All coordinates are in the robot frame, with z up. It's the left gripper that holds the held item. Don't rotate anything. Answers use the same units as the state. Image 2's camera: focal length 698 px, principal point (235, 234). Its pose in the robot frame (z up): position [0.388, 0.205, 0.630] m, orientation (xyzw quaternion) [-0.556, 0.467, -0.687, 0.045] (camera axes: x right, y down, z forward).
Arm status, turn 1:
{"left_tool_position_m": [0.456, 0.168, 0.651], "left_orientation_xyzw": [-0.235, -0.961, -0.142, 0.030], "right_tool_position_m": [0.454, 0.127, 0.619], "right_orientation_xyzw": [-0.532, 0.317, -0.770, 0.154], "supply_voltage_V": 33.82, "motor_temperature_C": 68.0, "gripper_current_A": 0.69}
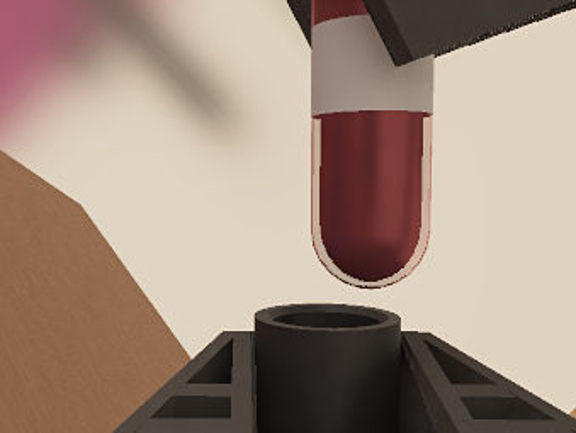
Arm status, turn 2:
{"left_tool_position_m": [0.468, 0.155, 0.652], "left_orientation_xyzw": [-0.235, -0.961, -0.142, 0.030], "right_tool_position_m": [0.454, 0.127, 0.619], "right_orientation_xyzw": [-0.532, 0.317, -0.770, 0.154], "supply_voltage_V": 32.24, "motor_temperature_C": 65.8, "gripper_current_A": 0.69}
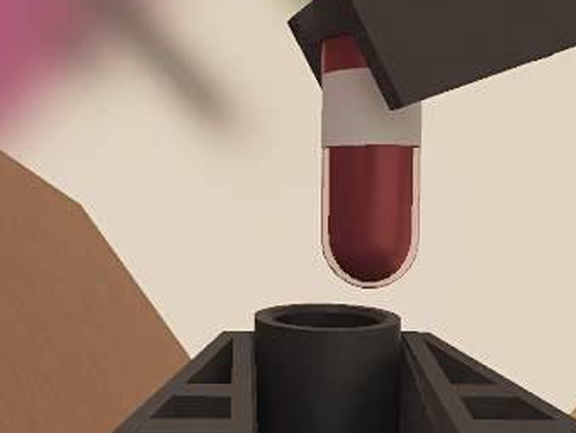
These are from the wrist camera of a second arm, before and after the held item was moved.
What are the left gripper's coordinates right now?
[0.468, 0.155, 0.652]
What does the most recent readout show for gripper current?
0.69 A
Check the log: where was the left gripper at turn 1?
[0.456, 0.168, 0.651]
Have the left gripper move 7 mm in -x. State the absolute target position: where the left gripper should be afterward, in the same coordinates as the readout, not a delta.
[0.461, 0.155, 0.652]
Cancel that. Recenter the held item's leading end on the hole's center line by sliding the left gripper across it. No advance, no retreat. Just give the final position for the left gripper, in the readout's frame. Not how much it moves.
[0.469, 0.159, 0.648]
